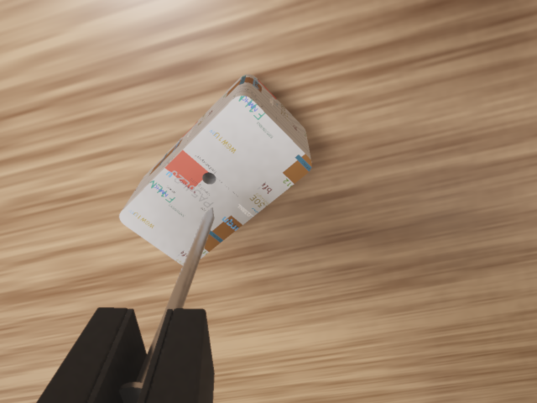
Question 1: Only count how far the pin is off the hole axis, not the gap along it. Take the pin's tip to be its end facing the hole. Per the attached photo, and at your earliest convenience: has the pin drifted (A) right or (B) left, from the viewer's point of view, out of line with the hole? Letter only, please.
A

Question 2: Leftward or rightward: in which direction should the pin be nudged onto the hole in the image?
Leftward

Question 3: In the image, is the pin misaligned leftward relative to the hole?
No

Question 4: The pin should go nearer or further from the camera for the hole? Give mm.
Further, 3 mm.

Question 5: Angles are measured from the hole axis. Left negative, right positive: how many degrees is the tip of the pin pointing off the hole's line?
3°
